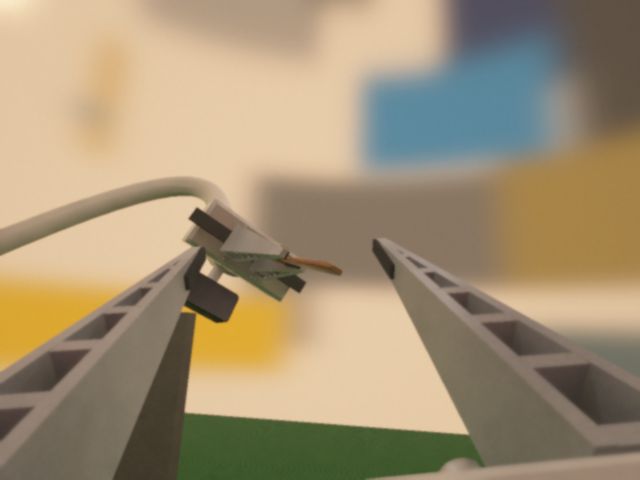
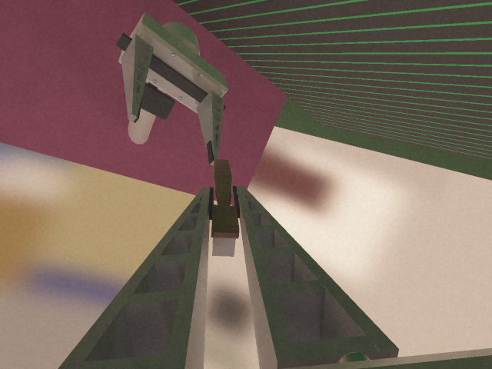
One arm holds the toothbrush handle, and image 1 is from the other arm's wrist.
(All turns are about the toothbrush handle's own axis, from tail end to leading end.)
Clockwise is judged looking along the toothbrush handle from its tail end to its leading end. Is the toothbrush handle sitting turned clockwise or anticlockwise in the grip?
clockwise
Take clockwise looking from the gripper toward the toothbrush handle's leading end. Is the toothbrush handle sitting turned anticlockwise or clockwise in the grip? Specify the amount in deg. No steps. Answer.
clockwise, 6.9°
